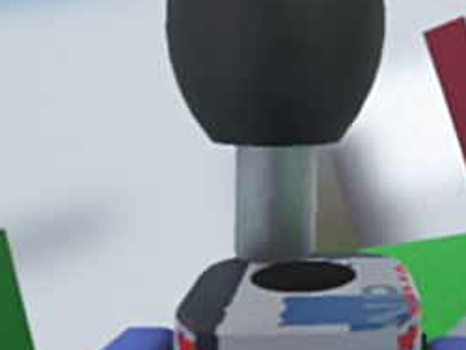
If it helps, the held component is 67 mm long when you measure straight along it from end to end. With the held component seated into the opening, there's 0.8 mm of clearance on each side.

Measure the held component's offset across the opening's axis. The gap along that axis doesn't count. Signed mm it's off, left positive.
4 mm
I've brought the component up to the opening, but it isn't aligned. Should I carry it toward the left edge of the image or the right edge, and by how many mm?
The right edge, 4 mm
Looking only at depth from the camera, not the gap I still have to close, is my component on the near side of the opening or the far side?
It's on the far side.
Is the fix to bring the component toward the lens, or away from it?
Toward the lens, 10 mm.
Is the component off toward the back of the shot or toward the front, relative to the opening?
Toward the back
